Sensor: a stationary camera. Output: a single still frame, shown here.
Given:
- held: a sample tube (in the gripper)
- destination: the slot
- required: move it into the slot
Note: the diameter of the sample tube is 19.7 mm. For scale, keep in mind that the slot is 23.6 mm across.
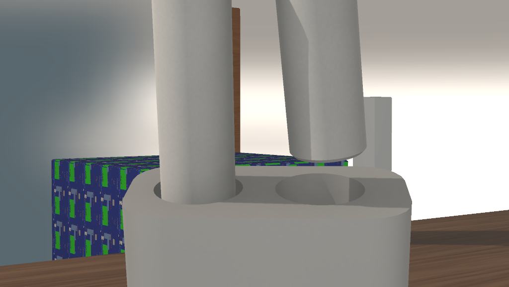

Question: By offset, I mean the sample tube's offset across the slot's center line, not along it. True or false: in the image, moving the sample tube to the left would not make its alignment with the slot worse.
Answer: True
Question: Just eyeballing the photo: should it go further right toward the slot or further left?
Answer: It should go further left.
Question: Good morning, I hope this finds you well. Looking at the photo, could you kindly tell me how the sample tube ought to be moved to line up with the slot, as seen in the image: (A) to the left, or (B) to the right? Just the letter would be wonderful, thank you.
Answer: A
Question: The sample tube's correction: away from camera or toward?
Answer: Away from the camera.
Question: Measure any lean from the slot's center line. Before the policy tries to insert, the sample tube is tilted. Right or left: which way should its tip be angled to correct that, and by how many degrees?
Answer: Left, 5 degrees
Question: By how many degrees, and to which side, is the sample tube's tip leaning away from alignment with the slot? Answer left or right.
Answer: 5 degrees, right
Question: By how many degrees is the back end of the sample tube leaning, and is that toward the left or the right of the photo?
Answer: 5°, toward the left.
